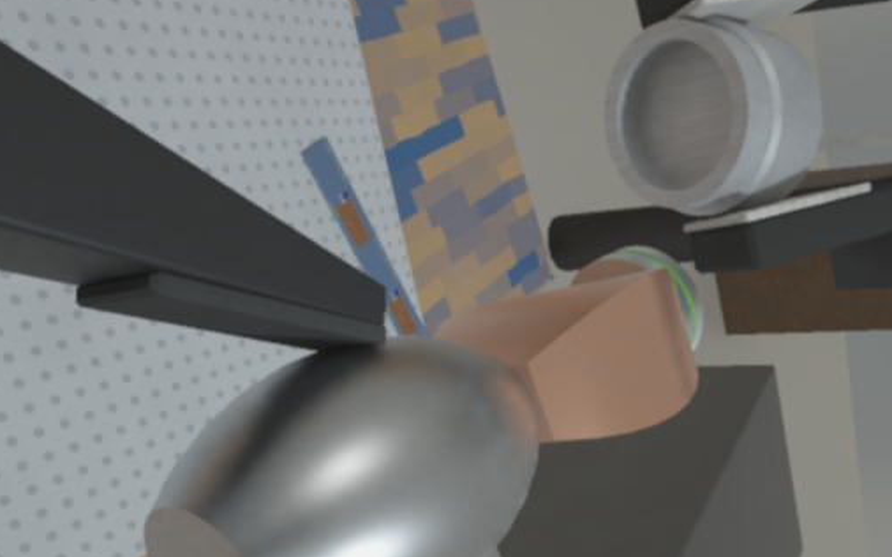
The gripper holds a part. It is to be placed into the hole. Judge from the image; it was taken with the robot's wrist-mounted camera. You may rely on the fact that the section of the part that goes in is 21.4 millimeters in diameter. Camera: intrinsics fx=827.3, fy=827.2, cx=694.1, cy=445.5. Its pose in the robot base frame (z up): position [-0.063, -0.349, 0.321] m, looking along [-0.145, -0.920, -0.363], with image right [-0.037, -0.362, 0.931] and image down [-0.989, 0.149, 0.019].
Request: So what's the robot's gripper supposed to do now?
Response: Swing the part's back end 10 deg up in the image and 8 deg farther from the camera, pivoting on its leading end. Move the part 30.1 mm up in the image and 3.9 mm closer to the camera. Then guide it straight in.
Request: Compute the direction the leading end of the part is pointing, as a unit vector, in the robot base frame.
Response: [0.29, -0.95, 0.09]
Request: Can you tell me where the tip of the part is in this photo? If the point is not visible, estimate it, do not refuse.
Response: [648, 308]
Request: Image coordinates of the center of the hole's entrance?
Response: [672, 116]
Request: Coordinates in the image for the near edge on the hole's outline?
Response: [732, 108]
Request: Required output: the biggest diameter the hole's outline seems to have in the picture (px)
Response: 152
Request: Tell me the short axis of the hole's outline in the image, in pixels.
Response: 115
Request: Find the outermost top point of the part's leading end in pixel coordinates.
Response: [638, 248]
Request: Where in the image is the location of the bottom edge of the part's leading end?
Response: [657, 364]
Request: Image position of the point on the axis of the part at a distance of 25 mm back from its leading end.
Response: [567, 358]
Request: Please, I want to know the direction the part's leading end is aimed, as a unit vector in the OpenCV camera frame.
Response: [0.42, -0.43, 0.80]
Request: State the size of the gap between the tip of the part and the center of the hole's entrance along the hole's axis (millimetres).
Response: 5.2
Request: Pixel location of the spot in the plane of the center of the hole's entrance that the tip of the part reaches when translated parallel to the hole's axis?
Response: [666, 304]
